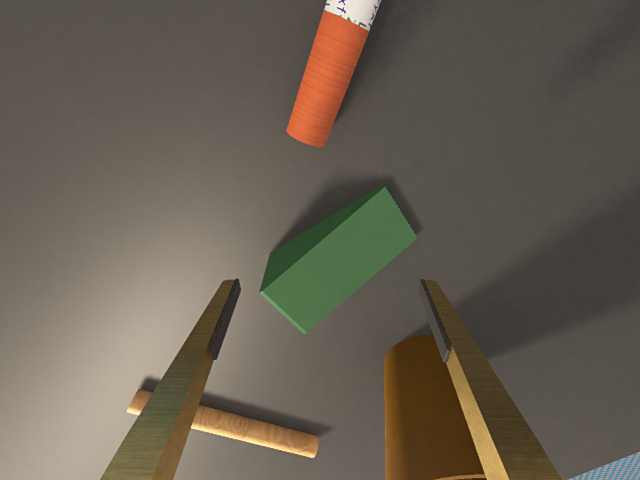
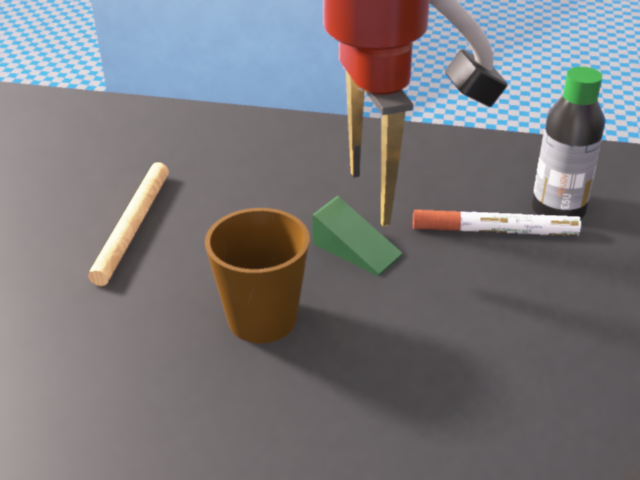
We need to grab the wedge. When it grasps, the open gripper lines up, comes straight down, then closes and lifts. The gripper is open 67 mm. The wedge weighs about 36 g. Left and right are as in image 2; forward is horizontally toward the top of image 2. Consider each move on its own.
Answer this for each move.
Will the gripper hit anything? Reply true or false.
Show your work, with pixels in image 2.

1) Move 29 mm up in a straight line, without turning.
Path of the gripper's tip: (369, 199) to (370, 169)
Height above the table: 45 mm to 74 mm
Nothing is in the way.
Answer: false

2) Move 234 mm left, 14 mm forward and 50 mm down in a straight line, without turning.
Path of the gripper's tip: (369, 199) to (97, 238)
Height above the table: 45 mm to -5 mm
After 182 mm, a finger hits the rod at (150, 202).
Answer: true

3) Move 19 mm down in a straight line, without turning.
Path of the gripper's tip: (369, 199) to (369, 217)
Height above the table: 45 mm to 26 mm
Nothing is in the way.
Answer: false

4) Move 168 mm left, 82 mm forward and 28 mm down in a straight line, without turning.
Path of the gripper's tip: (369, 199) to (180, 172)
Height above the table: 45 mm to 17 mm
Nothing is in the way.
Answer: false
